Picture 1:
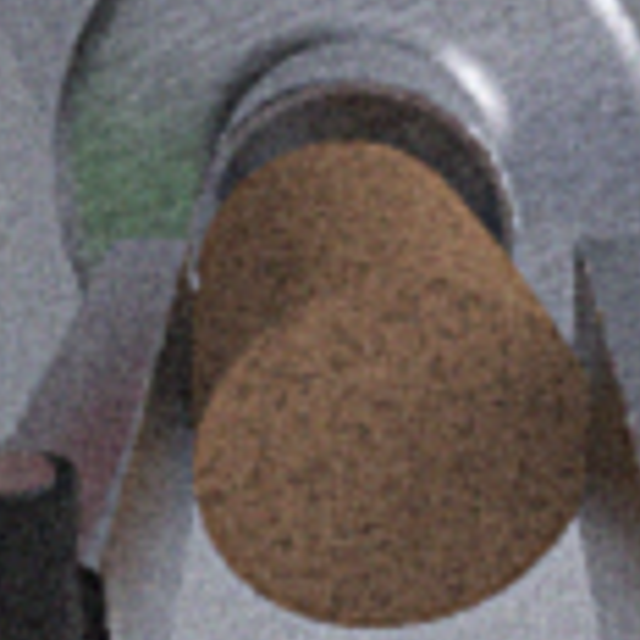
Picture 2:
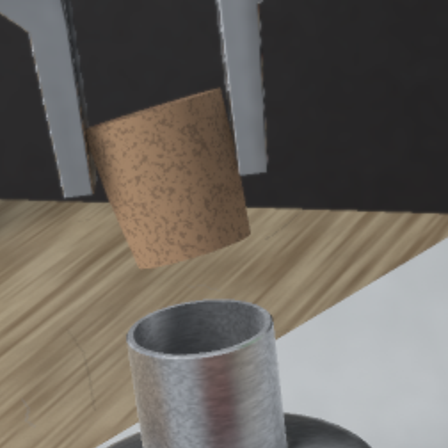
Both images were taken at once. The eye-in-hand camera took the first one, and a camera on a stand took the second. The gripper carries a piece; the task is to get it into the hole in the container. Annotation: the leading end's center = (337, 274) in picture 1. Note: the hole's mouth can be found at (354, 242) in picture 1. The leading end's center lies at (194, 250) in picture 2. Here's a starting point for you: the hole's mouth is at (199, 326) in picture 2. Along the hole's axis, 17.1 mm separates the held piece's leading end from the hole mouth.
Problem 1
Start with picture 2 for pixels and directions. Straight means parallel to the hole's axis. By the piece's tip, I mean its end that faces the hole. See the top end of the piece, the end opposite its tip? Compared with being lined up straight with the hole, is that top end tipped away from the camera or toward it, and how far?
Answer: Away from the camera, 13 degrees.
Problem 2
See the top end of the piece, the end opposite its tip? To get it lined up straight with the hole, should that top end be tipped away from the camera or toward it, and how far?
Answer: Toward the camera, 13 degrees.
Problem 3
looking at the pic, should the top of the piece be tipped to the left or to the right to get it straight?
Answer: right
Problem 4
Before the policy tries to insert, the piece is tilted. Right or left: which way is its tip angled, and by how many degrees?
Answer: Right, 9 degrees
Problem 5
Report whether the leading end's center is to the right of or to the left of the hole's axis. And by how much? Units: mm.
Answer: right, 1.1 mm
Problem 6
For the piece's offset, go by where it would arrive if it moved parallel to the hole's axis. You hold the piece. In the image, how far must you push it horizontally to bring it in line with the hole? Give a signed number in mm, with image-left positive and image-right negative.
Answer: +1.1 mm
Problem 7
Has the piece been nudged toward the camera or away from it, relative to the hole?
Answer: Toward it
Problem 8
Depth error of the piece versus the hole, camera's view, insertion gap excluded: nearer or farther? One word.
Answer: nearer
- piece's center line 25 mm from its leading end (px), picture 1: (388, 430)
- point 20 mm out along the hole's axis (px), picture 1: (350, 295)
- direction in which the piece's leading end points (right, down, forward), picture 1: [-0.17, -0.45, 0.87]
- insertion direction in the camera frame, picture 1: [0.00, -0.25, 0.97]
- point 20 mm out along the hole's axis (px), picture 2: (187, 236)
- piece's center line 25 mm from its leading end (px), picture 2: (158, 130)
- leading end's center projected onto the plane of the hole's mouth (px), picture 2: (204, 328)
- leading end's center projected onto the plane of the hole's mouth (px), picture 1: (342, 230)
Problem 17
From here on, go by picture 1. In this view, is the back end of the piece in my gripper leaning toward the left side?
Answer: No
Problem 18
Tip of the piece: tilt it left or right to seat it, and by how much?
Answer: Right by 10°
